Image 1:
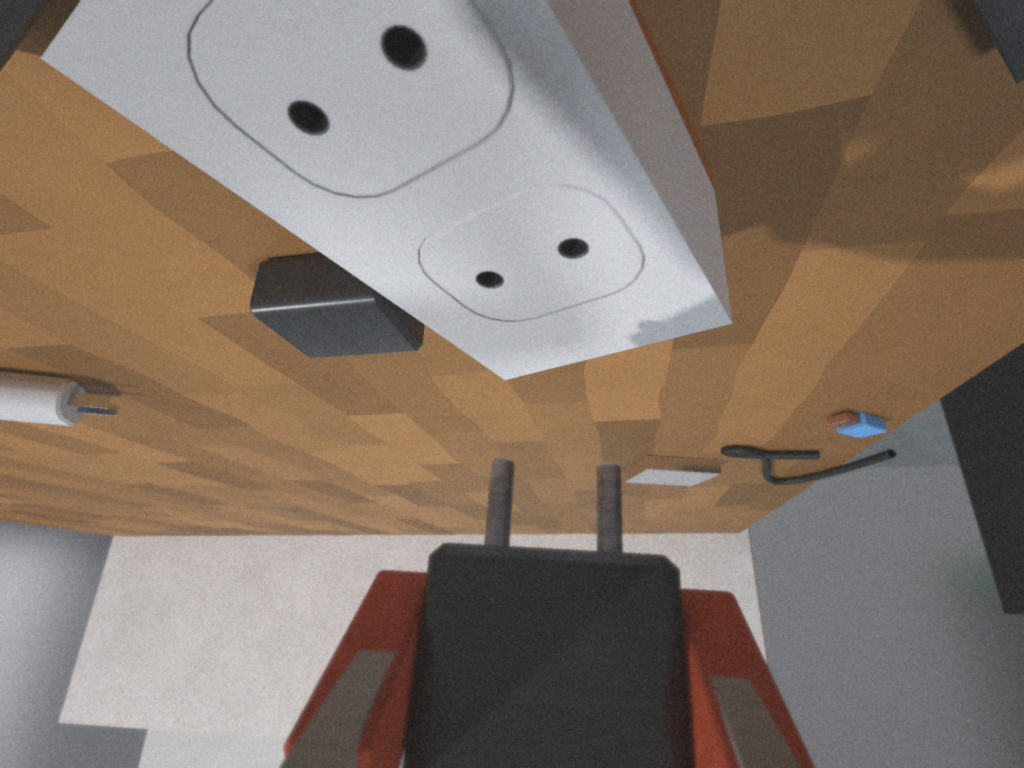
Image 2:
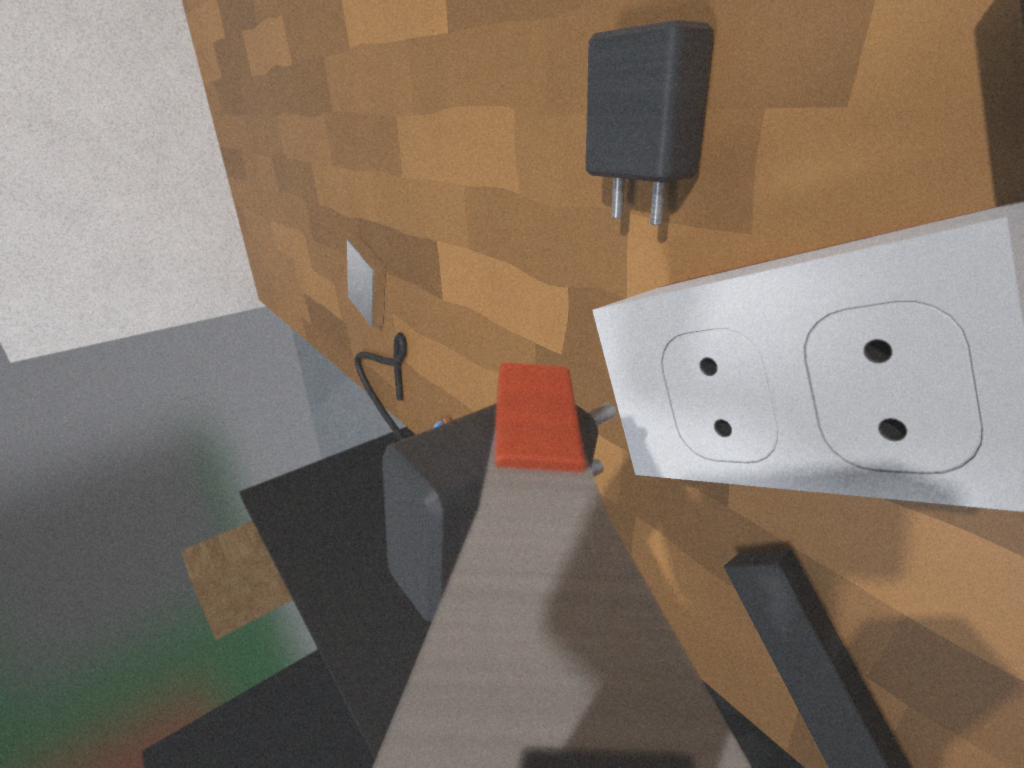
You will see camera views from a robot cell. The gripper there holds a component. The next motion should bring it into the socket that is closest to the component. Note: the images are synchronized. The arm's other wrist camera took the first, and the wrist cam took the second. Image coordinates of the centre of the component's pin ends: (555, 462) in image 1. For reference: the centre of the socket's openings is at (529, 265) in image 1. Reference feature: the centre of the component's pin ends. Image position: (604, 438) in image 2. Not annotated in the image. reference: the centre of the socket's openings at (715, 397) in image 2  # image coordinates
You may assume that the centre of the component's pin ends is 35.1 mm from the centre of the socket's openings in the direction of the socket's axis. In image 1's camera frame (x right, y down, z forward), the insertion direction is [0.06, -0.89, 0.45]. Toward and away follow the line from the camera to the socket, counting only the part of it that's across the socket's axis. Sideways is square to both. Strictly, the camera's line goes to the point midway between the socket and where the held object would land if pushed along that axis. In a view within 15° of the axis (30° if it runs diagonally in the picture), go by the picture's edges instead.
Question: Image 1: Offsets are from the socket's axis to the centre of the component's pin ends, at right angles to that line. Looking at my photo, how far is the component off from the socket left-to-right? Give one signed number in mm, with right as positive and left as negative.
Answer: +7 mm

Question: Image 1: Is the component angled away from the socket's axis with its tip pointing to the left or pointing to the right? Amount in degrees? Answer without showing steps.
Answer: 0°

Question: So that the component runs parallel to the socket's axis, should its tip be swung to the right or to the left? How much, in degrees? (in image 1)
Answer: 0°

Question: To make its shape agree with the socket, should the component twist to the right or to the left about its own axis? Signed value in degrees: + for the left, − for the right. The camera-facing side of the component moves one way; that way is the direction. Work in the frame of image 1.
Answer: 31

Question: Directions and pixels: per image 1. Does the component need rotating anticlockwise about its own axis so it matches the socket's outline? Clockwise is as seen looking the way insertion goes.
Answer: Yes

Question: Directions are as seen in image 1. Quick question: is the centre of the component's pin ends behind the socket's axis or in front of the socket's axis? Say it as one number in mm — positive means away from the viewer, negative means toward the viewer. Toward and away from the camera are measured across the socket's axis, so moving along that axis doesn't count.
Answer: 11

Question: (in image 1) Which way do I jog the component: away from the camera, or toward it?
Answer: toward

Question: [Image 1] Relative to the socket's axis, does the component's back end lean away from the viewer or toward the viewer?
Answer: Away

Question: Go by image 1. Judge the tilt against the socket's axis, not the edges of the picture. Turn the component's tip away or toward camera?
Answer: away
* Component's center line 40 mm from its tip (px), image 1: (547, 723)
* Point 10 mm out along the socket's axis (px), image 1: (526, 308)
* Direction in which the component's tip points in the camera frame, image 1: [0.06, -0.91, 0.41]
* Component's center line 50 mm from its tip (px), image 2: (451, 518)
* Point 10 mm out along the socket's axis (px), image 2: (697, 409)
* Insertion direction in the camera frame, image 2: [0.74, -0.30, 0.61]
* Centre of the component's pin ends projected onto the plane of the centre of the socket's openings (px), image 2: (677, 397)
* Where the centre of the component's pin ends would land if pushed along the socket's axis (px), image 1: (561, 300)
